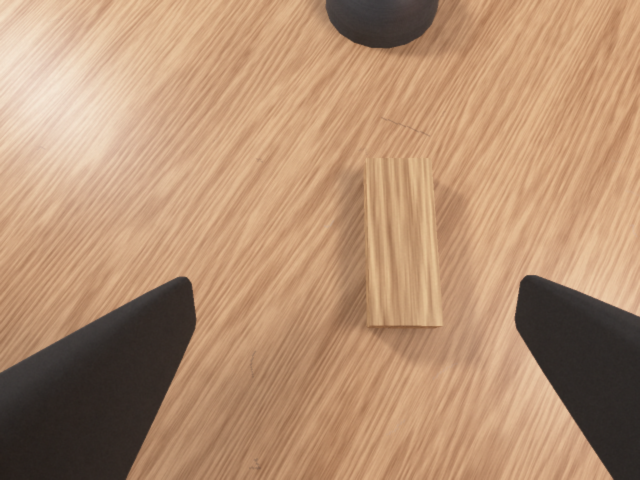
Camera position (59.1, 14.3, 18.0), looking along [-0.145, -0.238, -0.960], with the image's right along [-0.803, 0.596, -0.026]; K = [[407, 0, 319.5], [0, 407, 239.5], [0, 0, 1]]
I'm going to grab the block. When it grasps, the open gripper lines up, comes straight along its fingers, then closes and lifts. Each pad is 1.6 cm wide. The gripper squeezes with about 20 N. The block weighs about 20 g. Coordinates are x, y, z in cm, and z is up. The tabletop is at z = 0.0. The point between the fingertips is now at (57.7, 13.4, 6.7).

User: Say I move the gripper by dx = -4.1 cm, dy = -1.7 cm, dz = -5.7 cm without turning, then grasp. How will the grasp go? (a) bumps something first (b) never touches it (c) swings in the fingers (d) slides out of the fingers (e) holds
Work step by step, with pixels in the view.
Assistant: Open fingertips: (295, 231) and (501, 230)
Their height above the table: 1.1 cm
Way in: clear.
The fingers overlap it by 1.1 cm from their tips.
Width at the pads: 2.8 cm
Once gripped, the pads press on it head-on.
Weight: about 20 g
Center of mass: (399, 241)
The pads can hold that.
Answer: e

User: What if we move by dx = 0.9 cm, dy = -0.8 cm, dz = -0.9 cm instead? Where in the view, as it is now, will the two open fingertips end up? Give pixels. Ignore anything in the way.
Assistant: (164, 302) and (463, 301)

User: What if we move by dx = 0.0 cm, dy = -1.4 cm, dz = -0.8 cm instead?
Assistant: (177, 267) and (471, 265)
